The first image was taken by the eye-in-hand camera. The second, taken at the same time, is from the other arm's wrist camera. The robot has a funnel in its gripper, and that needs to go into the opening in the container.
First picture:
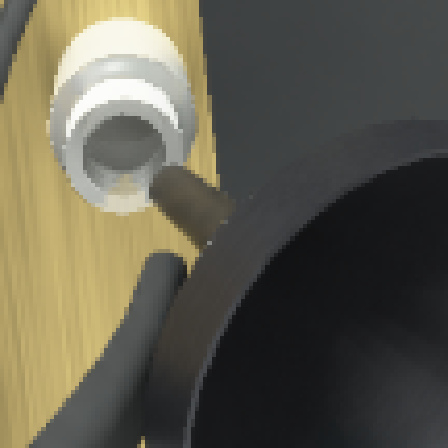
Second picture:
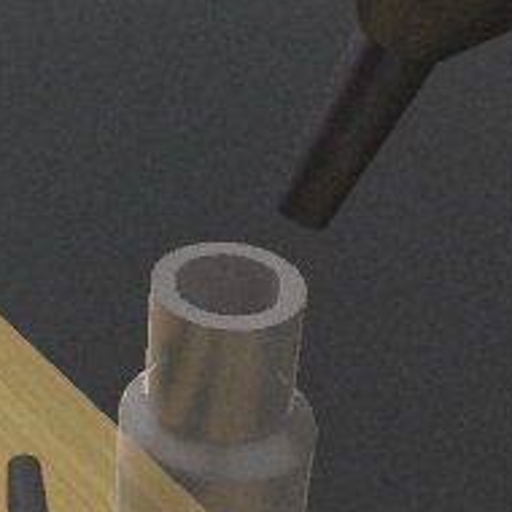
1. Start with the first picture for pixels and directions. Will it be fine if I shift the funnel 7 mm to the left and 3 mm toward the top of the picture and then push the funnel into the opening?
No. Tilt the funnel's tail end 22.1 degrees to the left and 7.5 degrees toward the top of the picture, pivoting on its tip. Then make that move, and guide it straight in.
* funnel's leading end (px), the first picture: [171, 187]
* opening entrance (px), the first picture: [124, 155]
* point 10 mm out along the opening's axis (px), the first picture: [124, 171]
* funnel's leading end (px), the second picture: [298, 212]
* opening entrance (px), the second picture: [227, 283]
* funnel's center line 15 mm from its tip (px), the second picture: [360, 106]
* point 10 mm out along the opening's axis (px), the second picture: [233, 215]
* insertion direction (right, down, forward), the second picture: [0.04, 0.86, 0.51]
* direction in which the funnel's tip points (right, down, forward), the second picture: [-0.36, 0.82, 0.44]
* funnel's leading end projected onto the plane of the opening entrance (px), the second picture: [290, 280]
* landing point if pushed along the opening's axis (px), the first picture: [169, 171]

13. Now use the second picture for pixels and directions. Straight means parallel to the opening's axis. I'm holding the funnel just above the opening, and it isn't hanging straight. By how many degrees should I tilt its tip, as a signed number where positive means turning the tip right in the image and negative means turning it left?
21.9°

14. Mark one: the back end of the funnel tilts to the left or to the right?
right
